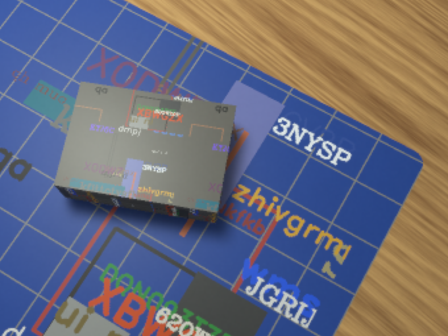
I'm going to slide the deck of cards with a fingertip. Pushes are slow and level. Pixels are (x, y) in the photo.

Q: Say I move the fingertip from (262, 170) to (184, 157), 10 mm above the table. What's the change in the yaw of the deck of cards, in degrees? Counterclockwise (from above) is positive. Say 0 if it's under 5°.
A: 0
